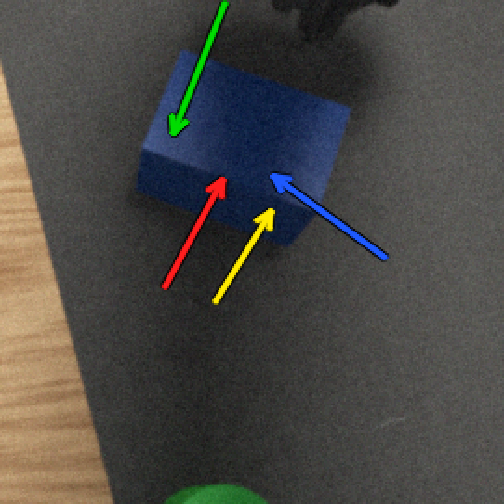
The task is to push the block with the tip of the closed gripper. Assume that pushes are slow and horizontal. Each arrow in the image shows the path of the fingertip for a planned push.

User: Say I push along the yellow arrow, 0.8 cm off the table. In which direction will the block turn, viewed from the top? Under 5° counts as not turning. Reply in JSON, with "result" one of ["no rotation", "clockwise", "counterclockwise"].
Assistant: {"result": "counterclockwise"}
